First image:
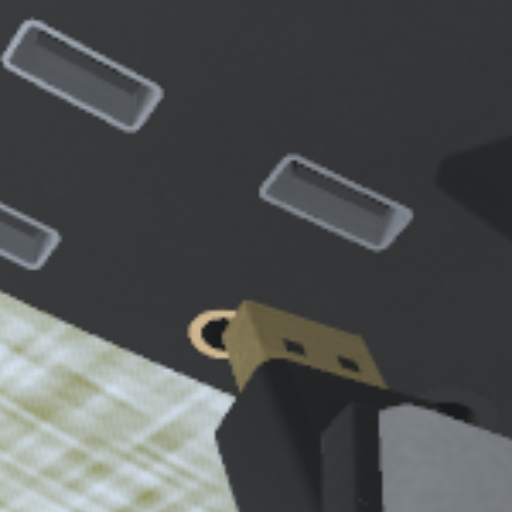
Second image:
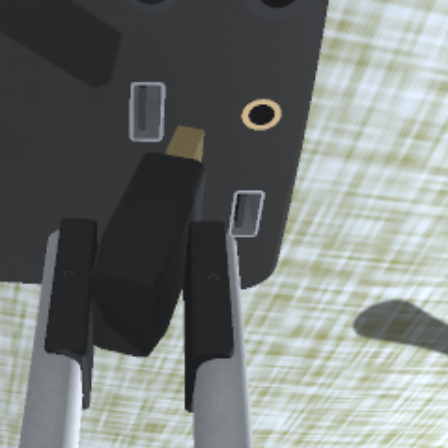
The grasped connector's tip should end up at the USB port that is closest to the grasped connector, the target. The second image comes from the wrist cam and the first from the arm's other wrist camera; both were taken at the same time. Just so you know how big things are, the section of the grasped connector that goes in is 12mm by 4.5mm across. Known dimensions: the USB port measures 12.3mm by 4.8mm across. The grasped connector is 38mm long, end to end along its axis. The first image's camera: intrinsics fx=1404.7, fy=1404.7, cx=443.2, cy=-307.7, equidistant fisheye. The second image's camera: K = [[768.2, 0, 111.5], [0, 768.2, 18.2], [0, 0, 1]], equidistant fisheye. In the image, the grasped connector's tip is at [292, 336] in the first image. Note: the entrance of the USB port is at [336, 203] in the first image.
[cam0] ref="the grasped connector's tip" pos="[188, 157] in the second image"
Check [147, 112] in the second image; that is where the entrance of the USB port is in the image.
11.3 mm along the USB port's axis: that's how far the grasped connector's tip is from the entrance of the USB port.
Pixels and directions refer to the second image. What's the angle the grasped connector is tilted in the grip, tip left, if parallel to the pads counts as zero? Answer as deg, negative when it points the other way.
-15
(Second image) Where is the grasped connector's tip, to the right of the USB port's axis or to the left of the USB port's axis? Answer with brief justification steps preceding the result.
Tip at [188, 157], USB port at [147, 112]
Gap along the axis ≈ 11.3 mm
Pushed straight in, it lands at [186, 114]
Its miss has a component of 39.8 px right
Scale that way ≈ 5.66 px/mm
Offset = 39.8 / 5.66 = 7.0 mm
So: Right
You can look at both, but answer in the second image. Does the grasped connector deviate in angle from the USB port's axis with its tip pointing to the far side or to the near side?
Far side
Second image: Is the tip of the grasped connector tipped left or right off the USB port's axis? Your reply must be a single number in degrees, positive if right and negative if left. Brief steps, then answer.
Tip at [188, 157]
30 mm back along its center line: [139, 276]
If it were straight, that would be at [194, 303]
The difference has a component of 55.1 px left
At about 7.4 px/mm, that's 55.1 / 7.4 = 7.4 mm
Its tail end leans asin(7.4 / 30) = 14° that way, so its tip points right
So: +14
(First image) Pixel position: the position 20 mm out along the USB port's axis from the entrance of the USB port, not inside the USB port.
[338, 362]
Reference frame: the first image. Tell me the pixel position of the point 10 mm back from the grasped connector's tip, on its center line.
[321, 407]
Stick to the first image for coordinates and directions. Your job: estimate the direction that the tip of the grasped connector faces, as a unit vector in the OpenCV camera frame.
[-0.32, -0.18, 0.93]
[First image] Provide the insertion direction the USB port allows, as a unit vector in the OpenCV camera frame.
[-0.07, -0.33, 0.94]
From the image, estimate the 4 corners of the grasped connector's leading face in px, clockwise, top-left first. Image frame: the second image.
[177, 124], [204, 129], [199, 188], [173, 184]
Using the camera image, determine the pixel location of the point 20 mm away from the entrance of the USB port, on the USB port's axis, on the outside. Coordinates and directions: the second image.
[145, 192]
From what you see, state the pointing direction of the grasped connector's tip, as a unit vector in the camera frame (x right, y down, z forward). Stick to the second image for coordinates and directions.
[0.30, -0.39, 0.87]
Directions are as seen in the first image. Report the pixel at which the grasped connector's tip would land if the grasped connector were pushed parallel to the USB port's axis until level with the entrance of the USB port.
[294, 251]
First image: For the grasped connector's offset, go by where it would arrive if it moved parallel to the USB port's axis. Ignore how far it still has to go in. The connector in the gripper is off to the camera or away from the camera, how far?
Away from the camera, 5.9 mm.
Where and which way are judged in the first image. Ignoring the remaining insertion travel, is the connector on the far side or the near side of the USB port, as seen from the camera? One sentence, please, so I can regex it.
It is on the far side.
